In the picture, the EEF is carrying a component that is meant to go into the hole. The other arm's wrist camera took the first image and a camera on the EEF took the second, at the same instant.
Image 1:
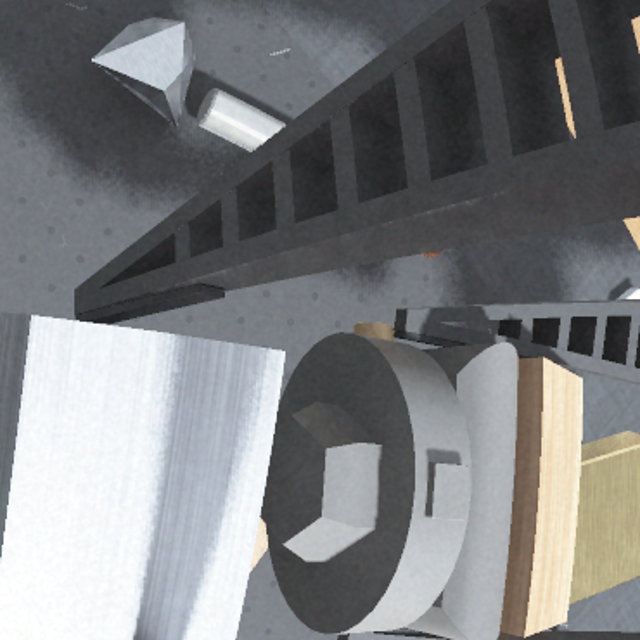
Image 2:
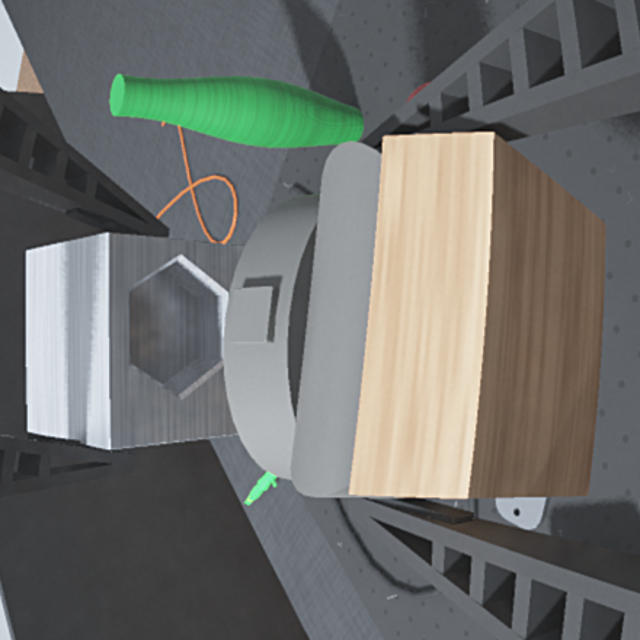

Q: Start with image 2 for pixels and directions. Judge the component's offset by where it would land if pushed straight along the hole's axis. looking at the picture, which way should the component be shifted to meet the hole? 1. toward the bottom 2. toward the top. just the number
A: 2

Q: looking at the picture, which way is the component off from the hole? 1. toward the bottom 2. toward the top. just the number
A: 1

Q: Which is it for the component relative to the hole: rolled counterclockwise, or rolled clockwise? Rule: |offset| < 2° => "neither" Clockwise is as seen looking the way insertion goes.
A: clockwise

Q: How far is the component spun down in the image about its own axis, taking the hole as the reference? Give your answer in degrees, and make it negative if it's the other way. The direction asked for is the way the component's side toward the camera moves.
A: -9.8

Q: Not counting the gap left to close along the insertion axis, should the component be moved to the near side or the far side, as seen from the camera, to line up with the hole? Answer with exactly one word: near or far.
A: near

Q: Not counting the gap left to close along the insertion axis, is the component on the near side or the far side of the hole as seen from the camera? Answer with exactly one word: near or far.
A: far

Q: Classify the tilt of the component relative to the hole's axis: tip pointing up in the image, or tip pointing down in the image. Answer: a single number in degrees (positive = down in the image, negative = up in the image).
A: 0.0
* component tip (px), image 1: [287, 480]
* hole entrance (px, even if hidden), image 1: [193, 464]
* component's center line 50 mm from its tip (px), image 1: [456, 491]
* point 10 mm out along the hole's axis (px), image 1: [240, 467]
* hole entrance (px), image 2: [181, 327]
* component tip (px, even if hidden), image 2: [264, 336]
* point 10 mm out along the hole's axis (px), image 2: [208, 326]
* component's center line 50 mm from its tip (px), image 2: [469, 336]
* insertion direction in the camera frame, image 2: [-0.65, -0.01, 0.76]
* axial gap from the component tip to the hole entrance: 0.024 m
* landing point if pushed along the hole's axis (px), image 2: [193, 337]
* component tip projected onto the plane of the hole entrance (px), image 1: [179, 473]
